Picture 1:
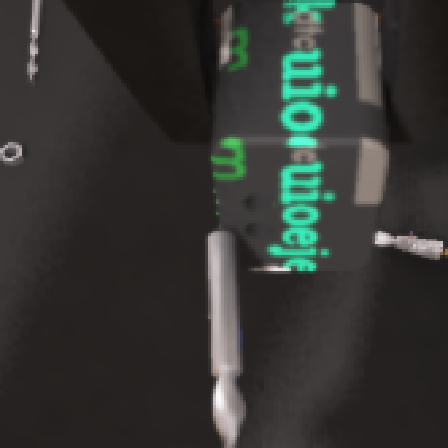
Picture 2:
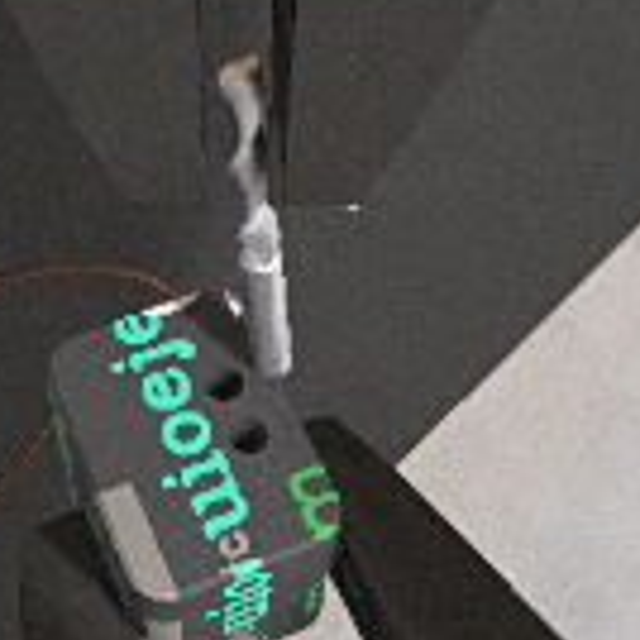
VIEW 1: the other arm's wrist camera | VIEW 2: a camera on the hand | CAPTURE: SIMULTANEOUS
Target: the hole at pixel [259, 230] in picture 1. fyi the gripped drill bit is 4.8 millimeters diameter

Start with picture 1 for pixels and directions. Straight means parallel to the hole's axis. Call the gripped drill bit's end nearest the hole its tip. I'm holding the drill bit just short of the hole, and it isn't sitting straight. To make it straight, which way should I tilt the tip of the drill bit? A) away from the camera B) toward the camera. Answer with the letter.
A
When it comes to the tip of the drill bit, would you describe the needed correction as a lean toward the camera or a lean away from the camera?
Away
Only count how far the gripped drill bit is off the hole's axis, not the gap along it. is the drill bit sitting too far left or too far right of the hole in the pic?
too far left
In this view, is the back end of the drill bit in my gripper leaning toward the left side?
No
